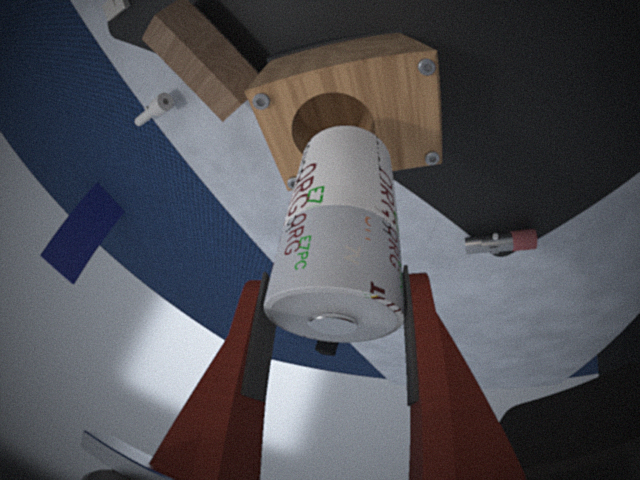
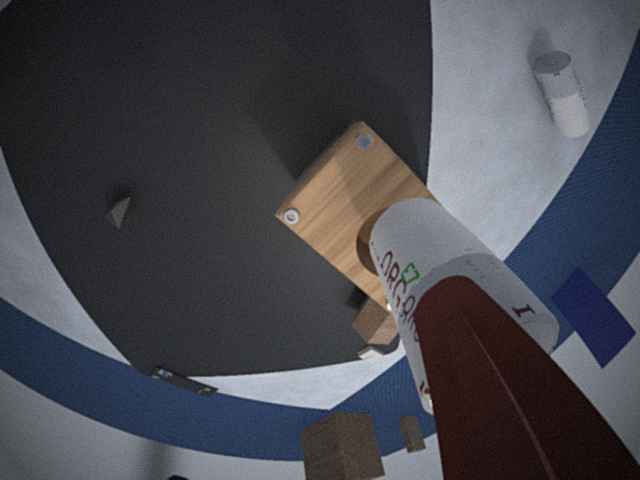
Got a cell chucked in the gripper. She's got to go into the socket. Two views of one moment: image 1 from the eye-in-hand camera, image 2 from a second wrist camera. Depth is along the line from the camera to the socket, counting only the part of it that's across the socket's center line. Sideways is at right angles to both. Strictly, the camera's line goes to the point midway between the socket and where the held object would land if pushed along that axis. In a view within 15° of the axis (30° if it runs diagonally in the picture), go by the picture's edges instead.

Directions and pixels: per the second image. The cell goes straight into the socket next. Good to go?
Not yet. Swing the cell's tail end 3.2 degrees to the left and 5.5 degrees toward the viewer, pivoting on its tip. Shift the cell 7.0 mm to the left and 5.0 mm away from the viewer. Then guide it straight in.
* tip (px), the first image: (346, 164)
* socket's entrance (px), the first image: (333, 131)
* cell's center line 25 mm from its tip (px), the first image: (343, 211)
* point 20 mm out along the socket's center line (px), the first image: (334, 157)
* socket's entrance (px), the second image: (395, 244)
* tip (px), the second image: (412, 240)
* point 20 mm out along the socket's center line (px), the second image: (404, 267)
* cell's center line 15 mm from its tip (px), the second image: (427, 261)
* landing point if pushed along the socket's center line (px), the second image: (405, 227)
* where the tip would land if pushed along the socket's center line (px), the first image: (344, 147)
